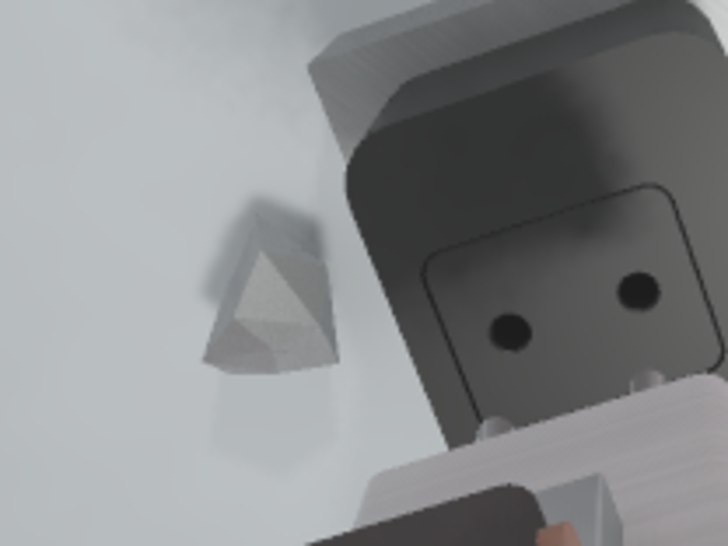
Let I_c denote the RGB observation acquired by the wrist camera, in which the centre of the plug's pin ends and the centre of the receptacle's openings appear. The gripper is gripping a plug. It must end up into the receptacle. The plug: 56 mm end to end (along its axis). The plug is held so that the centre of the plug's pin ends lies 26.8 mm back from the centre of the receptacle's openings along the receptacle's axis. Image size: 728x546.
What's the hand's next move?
It's lined up and straight, so guide it straight in.
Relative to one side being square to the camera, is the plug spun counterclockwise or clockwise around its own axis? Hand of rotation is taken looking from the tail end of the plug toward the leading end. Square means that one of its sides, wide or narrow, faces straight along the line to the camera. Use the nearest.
counterclockwise
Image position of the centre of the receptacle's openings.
(573, 313)
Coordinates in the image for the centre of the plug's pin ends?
(572, 408)
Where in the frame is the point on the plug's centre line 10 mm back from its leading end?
(570, 451)
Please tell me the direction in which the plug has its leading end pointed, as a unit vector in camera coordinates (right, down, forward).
[0.02, -0.24, 0.97]
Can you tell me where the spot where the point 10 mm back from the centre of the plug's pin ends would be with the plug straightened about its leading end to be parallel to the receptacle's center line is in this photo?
(570, 451)
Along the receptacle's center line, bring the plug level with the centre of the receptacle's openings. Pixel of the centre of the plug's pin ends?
(575, 315)
